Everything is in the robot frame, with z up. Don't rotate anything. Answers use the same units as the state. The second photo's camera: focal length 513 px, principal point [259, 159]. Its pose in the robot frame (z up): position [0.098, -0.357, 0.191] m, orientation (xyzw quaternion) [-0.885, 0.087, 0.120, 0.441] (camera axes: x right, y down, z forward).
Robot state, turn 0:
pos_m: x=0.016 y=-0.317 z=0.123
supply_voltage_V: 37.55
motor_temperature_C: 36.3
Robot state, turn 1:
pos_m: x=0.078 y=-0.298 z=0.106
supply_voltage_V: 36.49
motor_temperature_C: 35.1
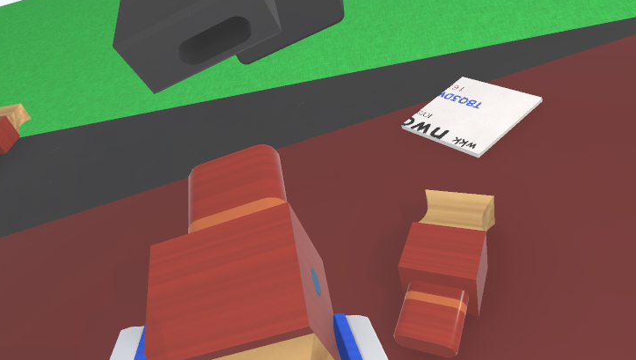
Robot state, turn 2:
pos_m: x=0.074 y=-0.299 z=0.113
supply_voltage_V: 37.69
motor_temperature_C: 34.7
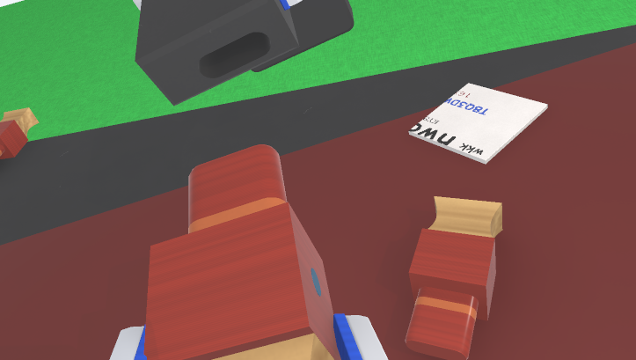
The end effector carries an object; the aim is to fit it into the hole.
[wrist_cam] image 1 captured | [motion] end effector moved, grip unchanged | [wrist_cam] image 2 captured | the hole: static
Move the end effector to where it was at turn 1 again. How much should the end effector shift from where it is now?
x=0.004 y=0.001 z=-0.007
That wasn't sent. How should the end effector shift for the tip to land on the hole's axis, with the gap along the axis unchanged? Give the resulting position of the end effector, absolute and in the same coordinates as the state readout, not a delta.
x=0.077 y=-0.299 z=0.112
